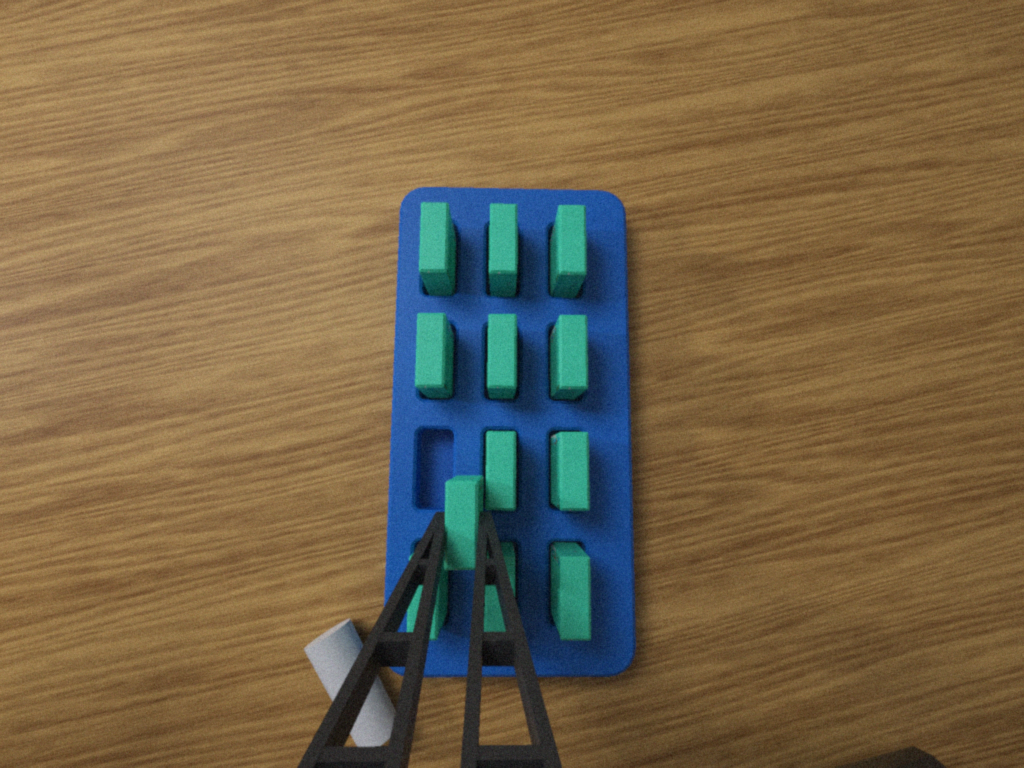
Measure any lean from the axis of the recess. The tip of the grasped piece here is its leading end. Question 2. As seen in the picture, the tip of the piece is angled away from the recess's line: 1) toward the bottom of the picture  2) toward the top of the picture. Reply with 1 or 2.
2
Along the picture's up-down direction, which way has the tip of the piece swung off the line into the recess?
Upward
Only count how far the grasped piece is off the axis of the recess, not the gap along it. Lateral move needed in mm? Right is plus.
-12.8 mm
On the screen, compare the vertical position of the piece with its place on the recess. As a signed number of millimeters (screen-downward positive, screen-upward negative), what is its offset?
+14.6 mm
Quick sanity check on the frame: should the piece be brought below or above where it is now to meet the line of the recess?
Above
